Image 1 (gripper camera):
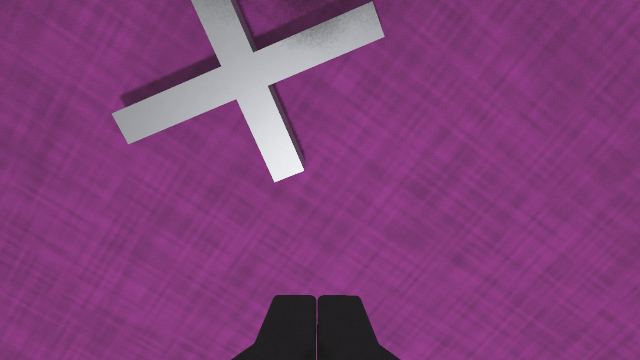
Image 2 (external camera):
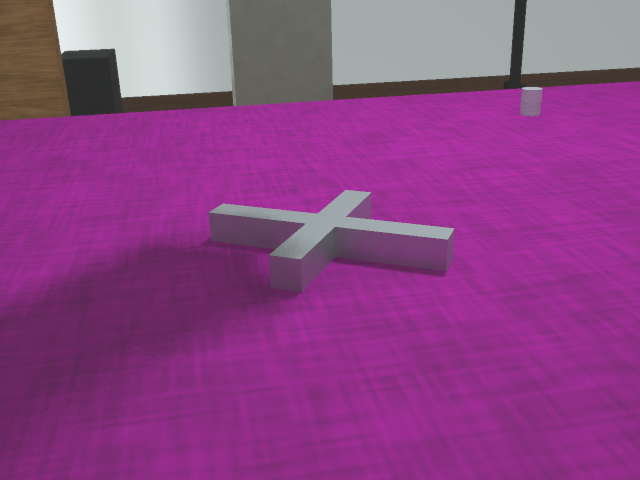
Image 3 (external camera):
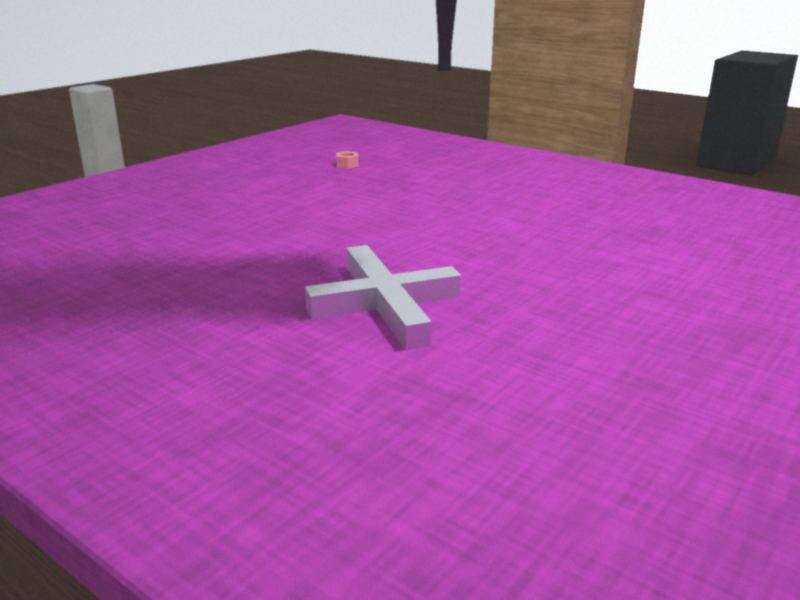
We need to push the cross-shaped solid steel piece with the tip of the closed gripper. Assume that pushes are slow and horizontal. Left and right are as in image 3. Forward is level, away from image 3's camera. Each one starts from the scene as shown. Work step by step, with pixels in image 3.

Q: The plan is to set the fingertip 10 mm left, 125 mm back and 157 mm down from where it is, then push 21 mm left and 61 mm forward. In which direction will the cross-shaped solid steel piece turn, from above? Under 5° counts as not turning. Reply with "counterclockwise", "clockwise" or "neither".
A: Center of mass: (384, 292)
Path: (431, 349) to (399, 307)
Looking along the push, its line passes 1 mm right of the center of mass.
That leaves almost no lever to turn it.
Answer: neither

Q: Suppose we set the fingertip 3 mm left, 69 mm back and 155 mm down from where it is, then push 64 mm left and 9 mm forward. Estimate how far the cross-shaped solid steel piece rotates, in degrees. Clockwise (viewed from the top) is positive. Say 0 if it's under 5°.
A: Center of mass: (384, 292)
Path: (438, 308) to (348, 302)
Looking along the push, its line passes 27 mm left of the center of mass.
Pushing on the left turns it clockwise.
Answer: 37

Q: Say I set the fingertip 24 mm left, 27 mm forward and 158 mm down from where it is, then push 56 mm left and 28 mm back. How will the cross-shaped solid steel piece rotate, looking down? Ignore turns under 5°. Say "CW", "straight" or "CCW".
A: Center of mass: (384, 292)
Path: (408, 260) to (338, 274)
Looking along the push, its line passes 47 mm right of the center of mass.
Pushing on the right turns it counterclockwise.
Answer: CCW

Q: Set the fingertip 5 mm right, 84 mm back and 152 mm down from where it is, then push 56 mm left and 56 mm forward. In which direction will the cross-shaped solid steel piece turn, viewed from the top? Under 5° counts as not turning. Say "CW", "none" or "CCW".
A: Center of mass: (384, 292)
Path: (452, 314) to (373, 281)
The line of the push goes through the center of mass.
That leaves almost no lever to turn it.
Answer: none

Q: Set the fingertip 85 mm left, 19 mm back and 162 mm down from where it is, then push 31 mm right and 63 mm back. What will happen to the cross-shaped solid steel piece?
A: Center of mass: (384, 292)
Path: (330, 288) to (367, 326)
Looking along the push, its line passes 30 mm right of the center of mass.
Pushing on the right turns it counterclockwise.
Answer: It slides, and turns counterclockwise by about 45° (seen from above).

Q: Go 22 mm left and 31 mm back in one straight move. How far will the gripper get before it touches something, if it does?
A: Path of the gripper's tip: (444, 68) to (413, 76)
Height above the table: 166 mm to 166 mm
Nothing is in the way.
Answer: All the way
